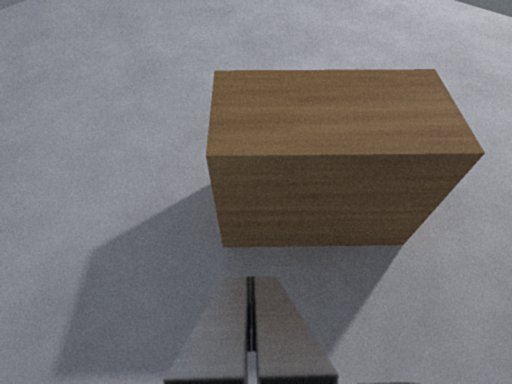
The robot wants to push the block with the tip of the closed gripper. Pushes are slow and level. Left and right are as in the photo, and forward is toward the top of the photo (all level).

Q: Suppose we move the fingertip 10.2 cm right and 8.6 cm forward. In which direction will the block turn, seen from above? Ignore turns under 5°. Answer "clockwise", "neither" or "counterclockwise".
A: counterclockwise

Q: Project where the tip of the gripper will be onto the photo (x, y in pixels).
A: (464, 117)

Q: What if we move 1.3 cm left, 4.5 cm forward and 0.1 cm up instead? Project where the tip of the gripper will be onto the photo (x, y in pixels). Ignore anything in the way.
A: (219, 182)

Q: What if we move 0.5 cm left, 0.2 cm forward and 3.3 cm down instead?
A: (238, 315)

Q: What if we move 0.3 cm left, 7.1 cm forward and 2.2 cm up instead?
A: (243, 99)

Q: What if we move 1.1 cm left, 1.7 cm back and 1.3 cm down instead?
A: (216, 362)
